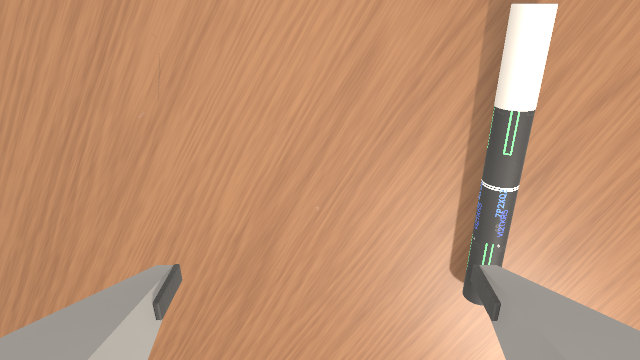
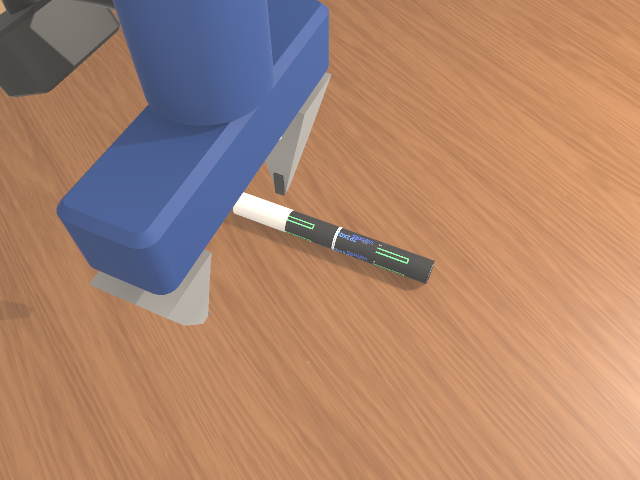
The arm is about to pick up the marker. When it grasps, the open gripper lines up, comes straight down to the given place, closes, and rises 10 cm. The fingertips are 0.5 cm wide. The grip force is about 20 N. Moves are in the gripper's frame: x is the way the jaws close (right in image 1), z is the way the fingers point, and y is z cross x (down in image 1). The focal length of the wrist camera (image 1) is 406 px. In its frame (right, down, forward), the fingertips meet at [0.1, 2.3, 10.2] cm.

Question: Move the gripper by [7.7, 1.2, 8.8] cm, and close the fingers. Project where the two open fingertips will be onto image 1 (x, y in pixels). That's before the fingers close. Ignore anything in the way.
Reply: [412, 175] and [571, 175]

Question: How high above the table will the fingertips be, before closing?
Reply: 0.6 cm

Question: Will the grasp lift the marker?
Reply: Yes

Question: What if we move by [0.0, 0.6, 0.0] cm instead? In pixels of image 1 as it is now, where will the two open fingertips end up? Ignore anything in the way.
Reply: [185, 292] and [467, 292]

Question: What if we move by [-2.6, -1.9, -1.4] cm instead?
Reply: [16, 238] and [377, 238]

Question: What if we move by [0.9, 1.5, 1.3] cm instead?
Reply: [234, 286] and [481, 286]

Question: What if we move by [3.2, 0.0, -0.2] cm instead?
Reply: [307, 276] and [604, 276]

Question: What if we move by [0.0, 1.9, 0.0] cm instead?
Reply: [191, 330] and [461, 330]

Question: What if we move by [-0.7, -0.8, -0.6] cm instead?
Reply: [137, 258] and [452, 258]
